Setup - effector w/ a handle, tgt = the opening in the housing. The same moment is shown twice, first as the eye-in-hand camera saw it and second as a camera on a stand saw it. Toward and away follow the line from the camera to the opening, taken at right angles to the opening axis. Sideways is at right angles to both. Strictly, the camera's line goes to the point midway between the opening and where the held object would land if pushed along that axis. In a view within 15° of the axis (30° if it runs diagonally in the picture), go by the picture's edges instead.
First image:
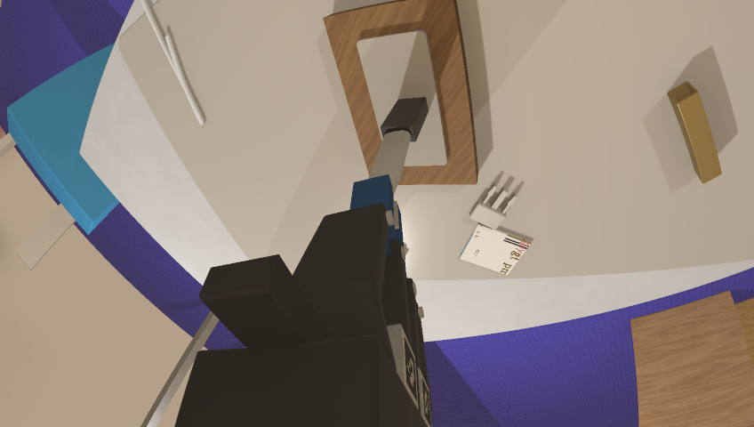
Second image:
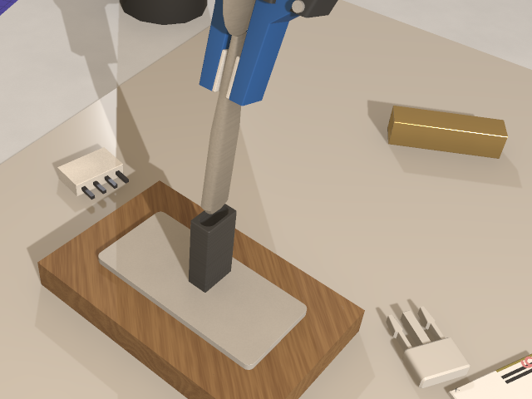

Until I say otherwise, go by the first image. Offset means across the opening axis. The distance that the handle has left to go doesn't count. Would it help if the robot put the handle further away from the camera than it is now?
Yes

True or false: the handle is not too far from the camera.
True

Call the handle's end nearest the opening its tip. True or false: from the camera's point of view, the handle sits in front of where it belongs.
True

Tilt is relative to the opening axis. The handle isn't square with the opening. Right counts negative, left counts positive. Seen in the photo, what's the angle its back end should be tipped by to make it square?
5°

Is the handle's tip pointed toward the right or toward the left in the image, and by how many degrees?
Toward the left, 5°

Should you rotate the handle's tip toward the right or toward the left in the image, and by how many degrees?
Toward the right, 5°

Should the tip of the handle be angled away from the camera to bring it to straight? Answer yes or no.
no

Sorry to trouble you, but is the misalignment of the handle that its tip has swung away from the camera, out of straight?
Yes
